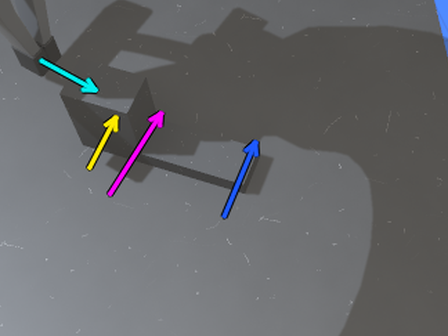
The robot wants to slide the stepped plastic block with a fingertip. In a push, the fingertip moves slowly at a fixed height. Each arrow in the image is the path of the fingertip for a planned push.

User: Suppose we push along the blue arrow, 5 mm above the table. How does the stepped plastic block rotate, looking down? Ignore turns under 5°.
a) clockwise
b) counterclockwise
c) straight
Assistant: b

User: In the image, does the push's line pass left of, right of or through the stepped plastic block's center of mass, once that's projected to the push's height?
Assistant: Right of it

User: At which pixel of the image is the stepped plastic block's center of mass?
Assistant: (135, 123)

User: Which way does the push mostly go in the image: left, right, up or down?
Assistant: up

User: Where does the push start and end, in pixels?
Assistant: From (224, 216) to (255, 142)
